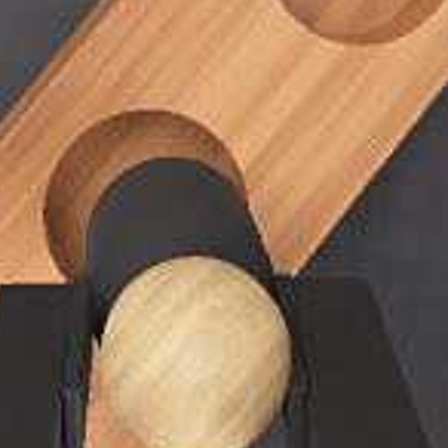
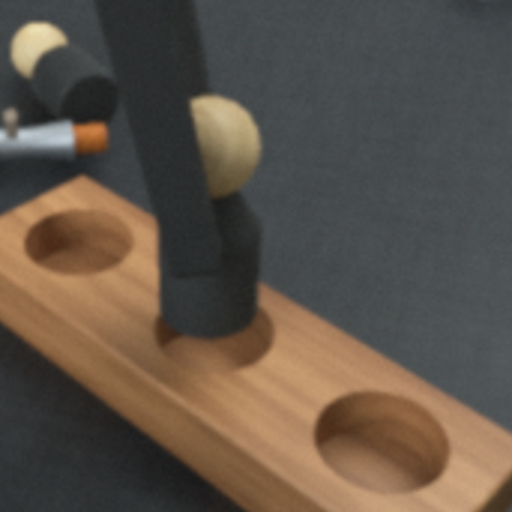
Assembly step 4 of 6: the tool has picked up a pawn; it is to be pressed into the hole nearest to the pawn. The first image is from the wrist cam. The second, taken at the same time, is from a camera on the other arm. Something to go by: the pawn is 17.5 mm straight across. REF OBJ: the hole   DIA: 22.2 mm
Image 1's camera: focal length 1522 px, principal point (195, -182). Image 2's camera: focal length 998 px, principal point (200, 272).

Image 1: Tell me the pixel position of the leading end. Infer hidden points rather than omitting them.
(169, 240)
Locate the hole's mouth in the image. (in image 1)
(146, 213)
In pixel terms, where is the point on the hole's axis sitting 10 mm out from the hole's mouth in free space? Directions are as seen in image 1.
(154, 236)
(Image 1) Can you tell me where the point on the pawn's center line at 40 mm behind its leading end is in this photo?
(203, 392)
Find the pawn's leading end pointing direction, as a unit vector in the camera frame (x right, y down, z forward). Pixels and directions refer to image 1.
[-0.08, -0.02, 1.00]
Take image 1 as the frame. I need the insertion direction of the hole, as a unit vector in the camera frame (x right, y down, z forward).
[-0.11, 0.02, 0.99]
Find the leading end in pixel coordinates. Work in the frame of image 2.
(208, 308)
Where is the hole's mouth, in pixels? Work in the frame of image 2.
(214, 329)
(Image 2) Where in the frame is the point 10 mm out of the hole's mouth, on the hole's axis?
(216, 287)
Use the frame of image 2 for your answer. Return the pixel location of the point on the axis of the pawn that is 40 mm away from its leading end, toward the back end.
(210, 105)
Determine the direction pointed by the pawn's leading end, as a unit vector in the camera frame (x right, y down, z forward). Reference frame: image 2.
[0.00, 0.80, 0.61]
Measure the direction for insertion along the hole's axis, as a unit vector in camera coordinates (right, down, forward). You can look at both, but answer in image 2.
[-0.04, 0.78, 0.63]
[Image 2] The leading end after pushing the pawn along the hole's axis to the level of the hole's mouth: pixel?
(207, 336)
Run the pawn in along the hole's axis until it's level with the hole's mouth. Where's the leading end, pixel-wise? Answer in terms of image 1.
(164, 224)
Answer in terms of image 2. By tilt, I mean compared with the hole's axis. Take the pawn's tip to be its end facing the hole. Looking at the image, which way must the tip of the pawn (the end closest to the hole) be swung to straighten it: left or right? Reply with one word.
left
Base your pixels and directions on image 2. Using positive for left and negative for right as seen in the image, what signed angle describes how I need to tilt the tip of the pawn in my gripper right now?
2.0°
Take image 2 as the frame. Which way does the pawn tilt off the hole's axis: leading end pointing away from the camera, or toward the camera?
toward
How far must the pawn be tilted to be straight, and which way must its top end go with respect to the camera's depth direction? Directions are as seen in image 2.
1.6 degrees, top end toward the camera
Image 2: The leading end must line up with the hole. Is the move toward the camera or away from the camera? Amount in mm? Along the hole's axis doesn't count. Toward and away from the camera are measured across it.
away, 1.9 mm
